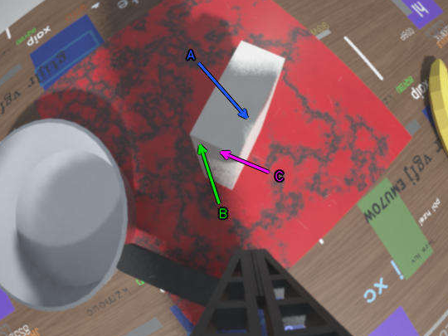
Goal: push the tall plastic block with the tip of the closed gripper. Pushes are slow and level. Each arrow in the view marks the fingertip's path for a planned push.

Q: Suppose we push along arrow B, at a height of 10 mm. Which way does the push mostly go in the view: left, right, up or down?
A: up

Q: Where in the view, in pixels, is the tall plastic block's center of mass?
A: (236, 131)

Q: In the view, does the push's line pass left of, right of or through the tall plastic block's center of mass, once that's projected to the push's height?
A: Left of it

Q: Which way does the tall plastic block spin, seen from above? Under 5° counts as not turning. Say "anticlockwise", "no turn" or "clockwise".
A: clockwise
